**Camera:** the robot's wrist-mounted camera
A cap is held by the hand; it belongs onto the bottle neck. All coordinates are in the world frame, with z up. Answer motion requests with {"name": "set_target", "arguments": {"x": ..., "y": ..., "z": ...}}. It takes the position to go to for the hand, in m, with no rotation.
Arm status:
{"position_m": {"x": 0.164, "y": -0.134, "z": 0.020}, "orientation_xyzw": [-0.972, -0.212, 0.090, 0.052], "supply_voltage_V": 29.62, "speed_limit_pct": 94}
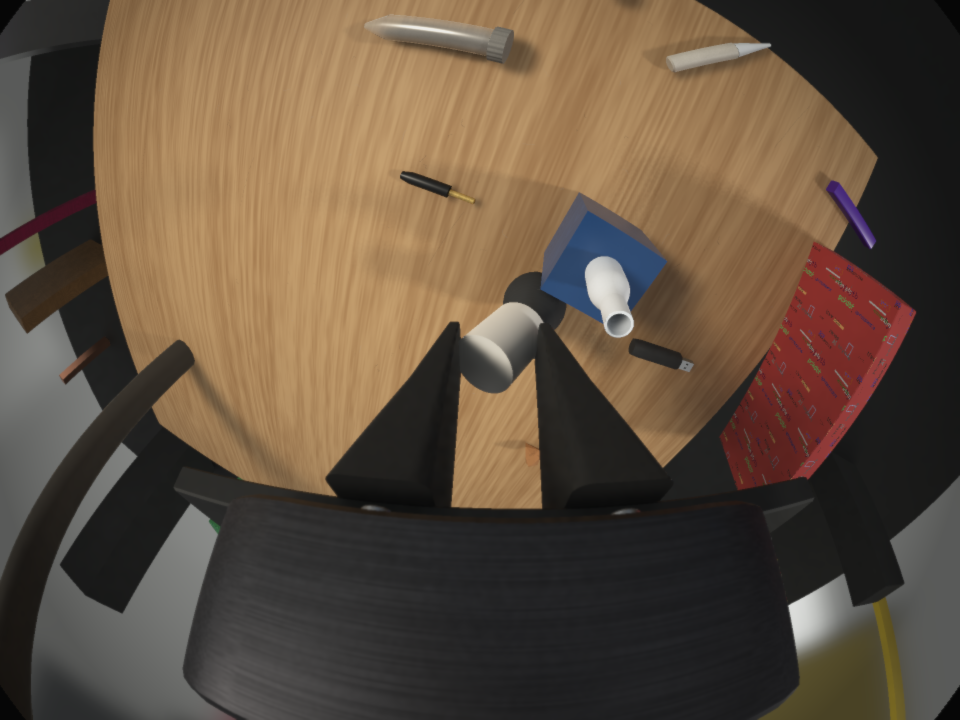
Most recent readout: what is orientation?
[-0.972, -0.212, 0.090, 0.052]
